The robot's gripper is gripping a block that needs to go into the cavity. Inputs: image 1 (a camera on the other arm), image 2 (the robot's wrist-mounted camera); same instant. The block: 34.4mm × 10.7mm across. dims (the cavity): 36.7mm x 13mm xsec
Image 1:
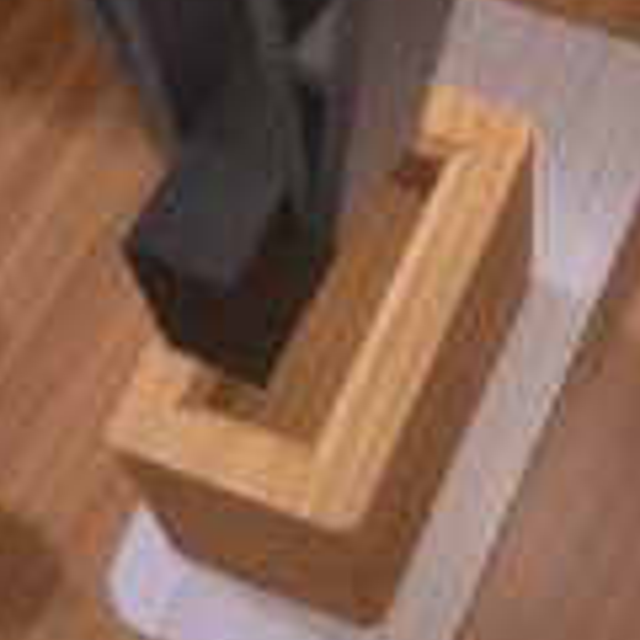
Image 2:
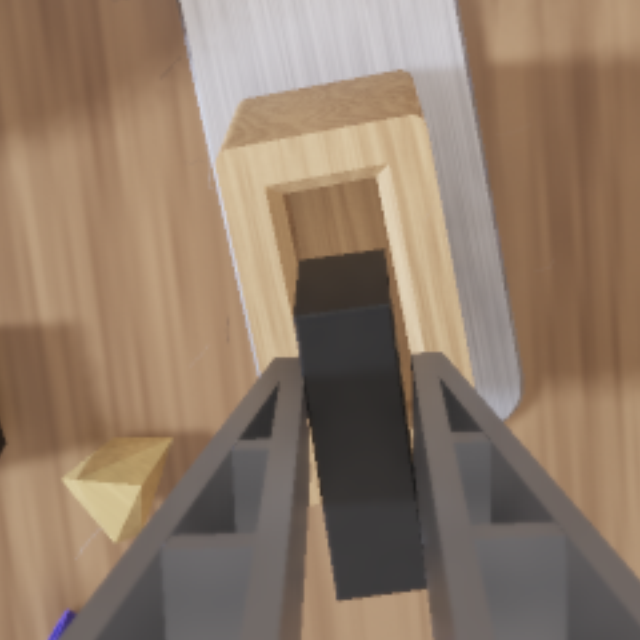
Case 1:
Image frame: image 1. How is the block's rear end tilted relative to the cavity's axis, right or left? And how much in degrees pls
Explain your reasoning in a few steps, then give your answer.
Leading end at (296, 224)
20 mm back along its center line: (271, 117)
If it were straight, that would be at (271, 117)
The difference has a component of 0.0 px left
At about 11.36 px/mm, that's 0.0 / 11.36 = 0.0 mm
Its rear end leans asin(0.0 / 20) = 0° that way
Answer: 0 degrees

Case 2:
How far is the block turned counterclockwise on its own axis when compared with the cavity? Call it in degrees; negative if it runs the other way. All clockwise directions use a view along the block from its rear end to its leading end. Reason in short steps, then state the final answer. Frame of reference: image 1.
Across its leading end, its midline runs from (248, 204) to (345, 244)
Matched to the cavity, that would run from (247, 206) to (346, 241)
So it's rolled about 3° clockwise
Answer: -3

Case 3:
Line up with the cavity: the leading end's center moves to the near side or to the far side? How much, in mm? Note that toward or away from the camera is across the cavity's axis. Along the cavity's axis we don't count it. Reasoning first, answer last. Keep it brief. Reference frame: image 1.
Image 1: leading end at (296, 224), cavity at (326, 274)
Image 2: leading end at (360, 383), cavity at (355, 316)
Let g be the gap along the axis, d the offset away from image 1's camera, and s the offset to the right in image 1
s ≈ -1.8 mm
In image 1 it looks 5.4 mm out along the axis: 0.45 g + 0.89 d + 0.01 s = 5.4
In image 2 it looks 8.4 mm out along the axis: 0.32 g - 0.67 d - 0.67 s = 8.4
Solving: g = 17.1 mm, d = -2.6 mm
Answer: 2.6 mm to the far side

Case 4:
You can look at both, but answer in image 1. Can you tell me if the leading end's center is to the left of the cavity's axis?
Yes

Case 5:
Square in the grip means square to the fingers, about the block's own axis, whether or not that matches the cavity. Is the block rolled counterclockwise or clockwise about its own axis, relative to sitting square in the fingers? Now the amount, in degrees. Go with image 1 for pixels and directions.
6 degrees counterclockwise
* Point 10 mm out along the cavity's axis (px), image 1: (316, 230)
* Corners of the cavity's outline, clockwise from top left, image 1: (339, 117), (447, 154), (312, 442), (199, 400)
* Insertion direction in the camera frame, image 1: [0.02, 0.37, 0.93]
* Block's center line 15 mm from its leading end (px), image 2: (362, 431)
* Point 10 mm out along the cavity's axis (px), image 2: (355, 341)
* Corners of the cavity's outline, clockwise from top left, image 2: (281, 197), (377, 179), (425, 430), (333, 447)
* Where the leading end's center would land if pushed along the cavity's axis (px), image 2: (359, 337)
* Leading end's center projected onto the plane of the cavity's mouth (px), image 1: (314, 298)
